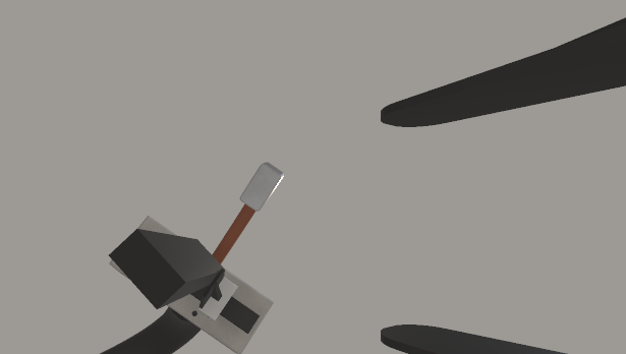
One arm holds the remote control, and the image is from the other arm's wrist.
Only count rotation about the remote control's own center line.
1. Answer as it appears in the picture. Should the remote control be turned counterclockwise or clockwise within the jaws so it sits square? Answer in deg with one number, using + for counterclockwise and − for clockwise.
12
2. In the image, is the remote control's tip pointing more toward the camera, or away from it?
toward
